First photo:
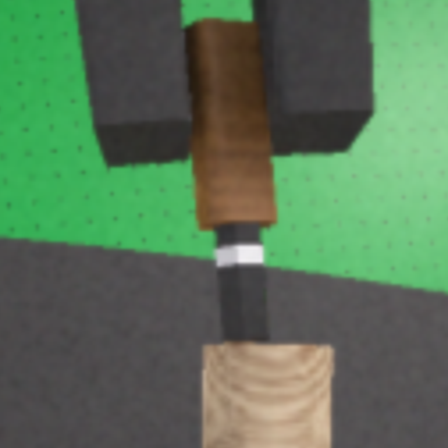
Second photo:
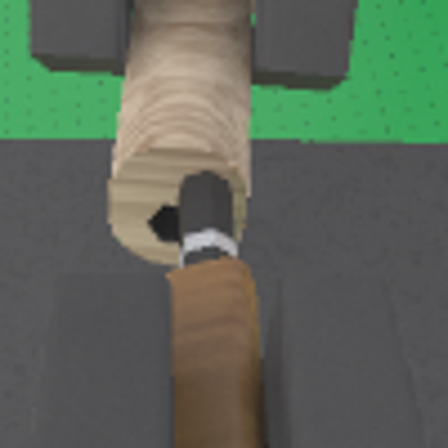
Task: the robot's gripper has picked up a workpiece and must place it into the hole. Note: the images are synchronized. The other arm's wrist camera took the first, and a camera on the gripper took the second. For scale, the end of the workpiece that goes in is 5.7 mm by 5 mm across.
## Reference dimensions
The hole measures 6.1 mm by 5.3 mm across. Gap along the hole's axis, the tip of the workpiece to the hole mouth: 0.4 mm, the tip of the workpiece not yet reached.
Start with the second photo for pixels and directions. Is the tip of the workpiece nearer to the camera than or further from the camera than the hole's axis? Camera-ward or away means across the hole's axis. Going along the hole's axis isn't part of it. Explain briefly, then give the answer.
The second photo: leading end at (204, 188), hole at (177, 225)
The first photo: leading end at (246, 341), hole at (264, 346)
Let g be the gap along the axis, d the offset away from the second photo's camera, and s the offset to the right in the second photo
s ≈ 2.5 mm
In the second photo it looks -3.9 mm out along the axis: 0.71 g + 0.7 d - 0.01 s = -3.9
In the first photo it looks 0.5 mm out along the axis: 1.0 g - 0.02 d = 0.5
Solving: g = 0.4 mm, d = -5.9 mm
Answer: nearer

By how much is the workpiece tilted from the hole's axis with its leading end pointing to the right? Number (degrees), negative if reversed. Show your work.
Leading end at (204, 188)
20 mm back along its center line: (212, 344)
If it were straight, that would be at (194, 341)
The difference has a component of 18.4 px to the right
At about 11.02 px/mm, that's 18.4 / 11.02 = 1.7 mm
Its rear end leans asin(1.7 / 20) = 5° that way, so its leading end points to the left
Answer: -5

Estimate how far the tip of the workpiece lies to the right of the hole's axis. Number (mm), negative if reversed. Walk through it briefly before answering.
Leading end at (204, 188), hole at (177, 225)
Gap along the axis ≈ 0.4 mm
Pushed straight in, it lands at (204, 185)
Its miss has a component of 24.0 px to the right
Scale that way ≈ 9.73 px/mm
Offset = 24.0 / 9.73 = 2.5 mm
Answer: 2.5

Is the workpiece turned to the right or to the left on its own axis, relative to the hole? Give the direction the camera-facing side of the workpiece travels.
left

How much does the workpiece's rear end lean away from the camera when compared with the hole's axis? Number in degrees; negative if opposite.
1
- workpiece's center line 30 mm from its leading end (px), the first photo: (224, 77)
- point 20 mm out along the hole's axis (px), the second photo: (164, 375)
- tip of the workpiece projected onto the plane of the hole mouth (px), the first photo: (246, 345)
